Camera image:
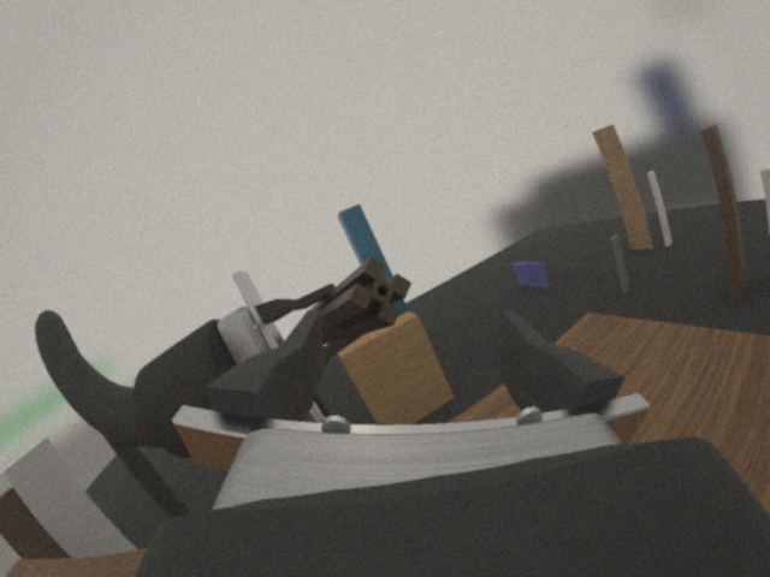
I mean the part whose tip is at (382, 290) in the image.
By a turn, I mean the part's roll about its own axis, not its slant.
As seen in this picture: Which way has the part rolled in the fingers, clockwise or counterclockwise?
Counterclockwise

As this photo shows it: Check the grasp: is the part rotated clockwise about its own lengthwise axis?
No

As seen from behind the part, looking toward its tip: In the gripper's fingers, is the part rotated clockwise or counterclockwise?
Clockwise
